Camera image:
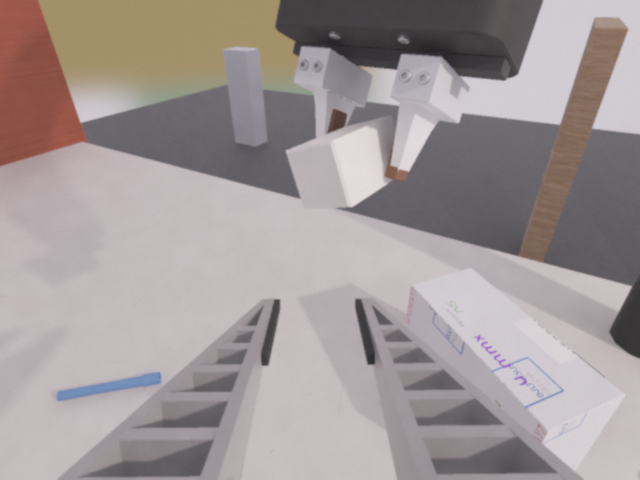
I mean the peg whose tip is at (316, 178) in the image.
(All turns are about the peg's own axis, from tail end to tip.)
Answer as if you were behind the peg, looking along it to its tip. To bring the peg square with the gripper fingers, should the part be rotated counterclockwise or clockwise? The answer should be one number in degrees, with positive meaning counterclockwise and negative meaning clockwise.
20.3
